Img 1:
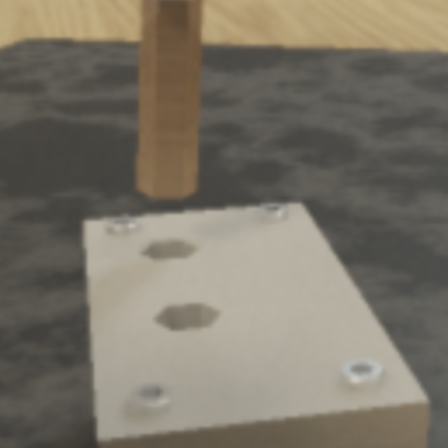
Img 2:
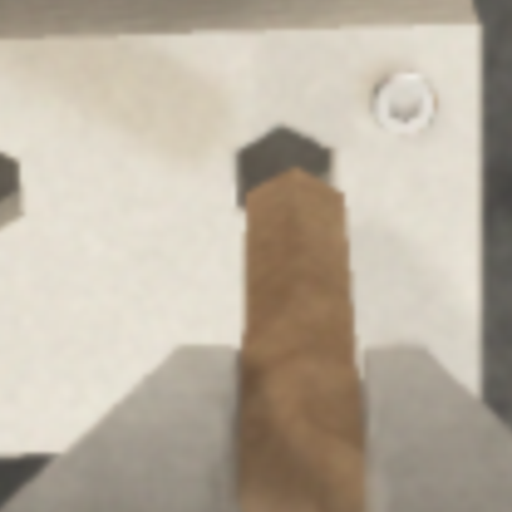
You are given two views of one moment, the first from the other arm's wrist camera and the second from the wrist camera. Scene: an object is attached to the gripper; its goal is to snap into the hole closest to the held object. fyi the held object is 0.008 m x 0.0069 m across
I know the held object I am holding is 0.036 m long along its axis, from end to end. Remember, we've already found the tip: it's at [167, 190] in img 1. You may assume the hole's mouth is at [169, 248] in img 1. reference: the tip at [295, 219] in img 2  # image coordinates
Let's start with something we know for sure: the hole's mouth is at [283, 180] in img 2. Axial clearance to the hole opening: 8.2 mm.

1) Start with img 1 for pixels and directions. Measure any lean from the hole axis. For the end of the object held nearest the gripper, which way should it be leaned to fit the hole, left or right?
left
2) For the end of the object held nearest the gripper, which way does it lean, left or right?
right
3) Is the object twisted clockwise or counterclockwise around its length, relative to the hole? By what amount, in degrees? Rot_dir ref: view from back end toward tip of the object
2.4 degrees clockwise
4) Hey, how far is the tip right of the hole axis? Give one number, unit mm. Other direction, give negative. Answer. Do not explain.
+0.2
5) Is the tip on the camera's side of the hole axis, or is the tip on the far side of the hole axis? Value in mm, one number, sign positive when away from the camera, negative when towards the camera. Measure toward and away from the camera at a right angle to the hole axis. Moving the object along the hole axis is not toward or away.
+0.9
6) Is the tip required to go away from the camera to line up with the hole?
no
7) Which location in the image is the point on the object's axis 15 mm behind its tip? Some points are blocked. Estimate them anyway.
[169, 81]
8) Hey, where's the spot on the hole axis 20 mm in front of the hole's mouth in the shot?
[160, 107]
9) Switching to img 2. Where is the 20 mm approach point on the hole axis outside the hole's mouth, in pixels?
[280, 274]
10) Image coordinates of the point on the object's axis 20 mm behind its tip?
[298, 349]
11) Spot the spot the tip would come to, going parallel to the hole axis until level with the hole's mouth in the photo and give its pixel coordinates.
[295, 183]
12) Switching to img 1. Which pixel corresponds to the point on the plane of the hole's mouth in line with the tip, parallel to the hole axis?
[170, 246]
